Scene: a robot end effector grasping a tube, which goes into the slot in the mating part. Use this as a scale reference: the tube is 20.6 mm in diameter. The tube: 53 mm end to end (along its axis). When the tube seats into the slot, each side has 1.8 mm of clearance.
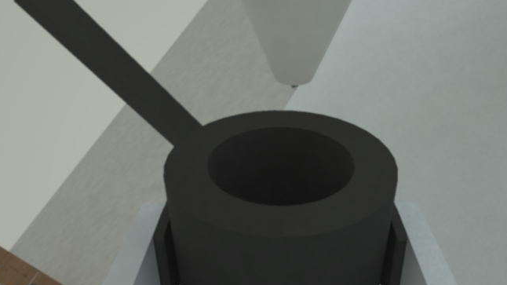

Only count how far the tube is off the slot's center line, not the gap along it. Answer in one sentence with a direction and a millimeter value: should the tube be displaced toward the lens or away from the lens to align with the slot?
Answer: It should be displaced 5.9 mm away from the lens.
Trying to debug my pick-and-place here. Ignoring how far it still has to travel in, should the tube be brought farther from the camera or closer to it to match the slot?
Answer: Farther
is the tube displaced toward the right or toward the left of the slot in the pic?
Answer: toward the right
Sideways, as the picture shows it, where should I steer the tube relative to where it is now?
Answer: Further left
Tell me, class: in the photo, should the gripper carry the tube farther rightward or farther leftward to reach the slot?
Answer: It should carry it farther leftward.
